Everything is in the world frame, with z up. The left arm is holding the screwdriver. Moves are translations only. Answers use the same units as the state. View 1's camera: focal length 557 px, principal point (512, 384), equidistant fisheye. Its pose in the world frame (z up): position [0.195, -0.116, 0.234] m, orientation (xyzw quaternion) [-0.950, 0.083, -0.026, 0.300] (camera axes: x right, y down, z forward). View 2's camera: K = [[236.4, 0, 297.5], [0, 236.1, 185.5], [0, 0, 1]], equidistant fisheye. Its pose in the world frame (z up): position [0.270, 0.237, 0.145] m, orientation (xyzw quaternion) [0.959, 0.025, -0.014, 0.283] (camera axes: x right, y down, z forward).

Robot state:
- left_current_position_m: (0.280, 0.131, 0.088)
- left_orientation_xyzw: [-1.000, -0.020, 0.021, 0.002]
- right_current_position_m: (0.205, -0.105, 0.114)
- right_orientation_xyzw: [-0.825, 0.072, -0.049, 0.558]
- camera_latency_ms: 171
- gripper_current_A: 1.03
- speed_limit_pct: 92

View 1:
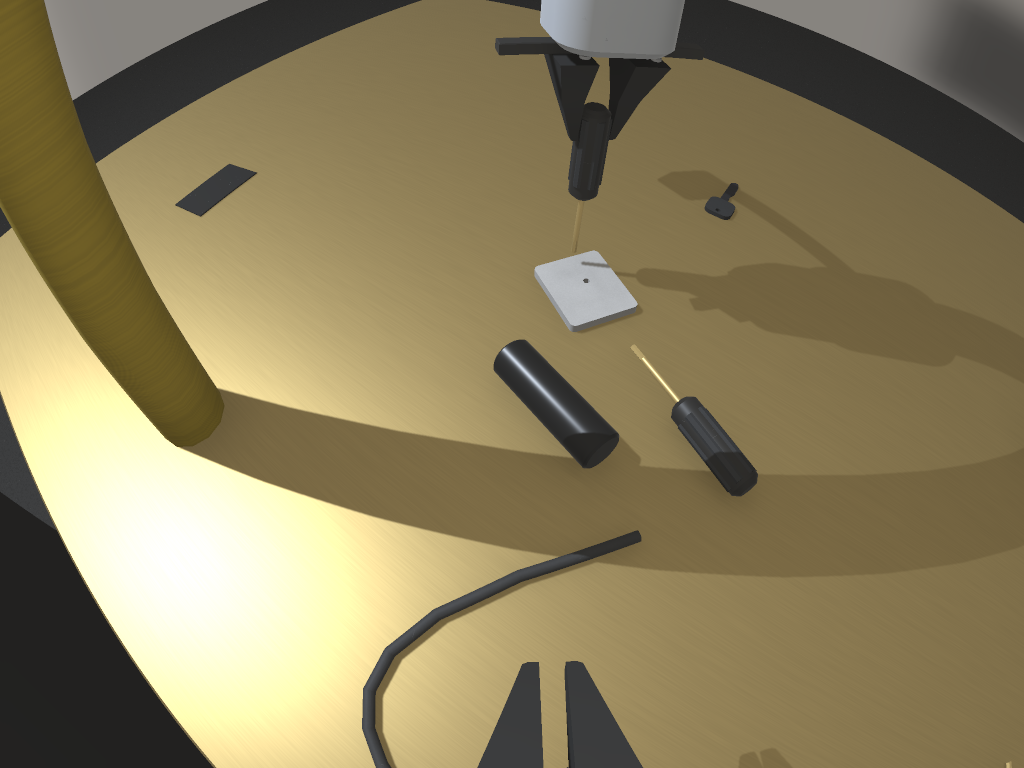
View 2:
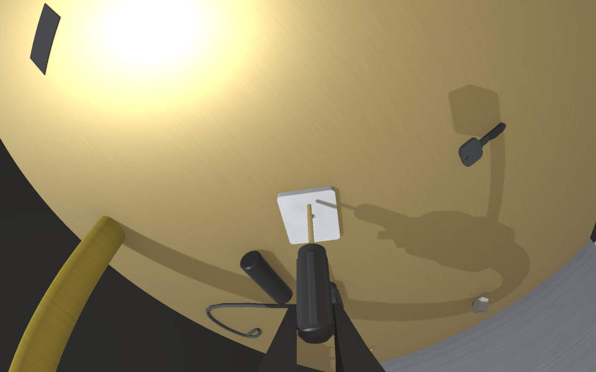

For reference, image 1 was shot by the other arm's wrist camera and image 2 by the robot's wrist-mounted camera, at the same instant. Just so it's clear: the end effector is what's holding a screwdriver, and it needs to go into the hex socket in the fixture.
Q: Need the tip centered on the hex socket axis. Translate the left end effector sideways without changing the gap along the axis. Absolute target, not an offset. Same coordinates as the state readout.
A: (0.284, 0.113, 0.088)
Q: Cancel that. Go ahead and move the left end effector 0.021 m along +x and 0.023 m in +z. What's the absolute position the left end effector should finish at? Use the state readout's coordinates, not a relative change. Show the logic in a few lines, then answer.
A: Now at (0.280, 0.131, 0.088)
Move by (0.021, 0.000, 0.023)
x: 0.280 + 0.021 = 0.301
y: 0.131 + 0.000 = 0.131
z: 0.088 + 0.023 = 0.111
Final answer: (0.301, 0.131, 0.111)
